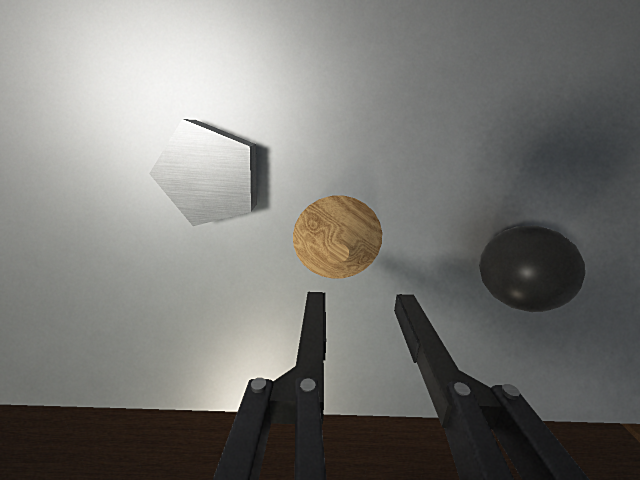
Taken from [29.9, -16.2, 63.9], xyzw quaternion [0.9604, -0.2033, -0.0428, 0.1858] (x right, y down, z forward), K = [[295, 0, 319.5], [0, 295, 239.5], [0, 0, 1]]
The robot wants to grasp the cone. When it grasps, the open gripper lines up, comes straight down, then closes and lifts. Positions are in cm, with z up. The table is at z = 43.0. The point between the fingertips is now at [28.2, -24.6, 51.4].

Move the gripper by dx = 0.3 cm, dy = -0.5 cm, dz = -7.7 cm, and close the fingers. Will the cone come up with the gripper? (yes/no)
no

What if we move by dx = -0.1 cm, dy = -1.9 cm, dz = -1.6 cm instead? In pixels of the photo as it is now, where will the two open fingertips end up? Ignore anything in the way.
[336, 311] and [397, 313]

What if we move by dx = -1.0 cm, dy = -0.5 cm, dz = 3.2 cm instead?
[307, 363] and [392, 365]
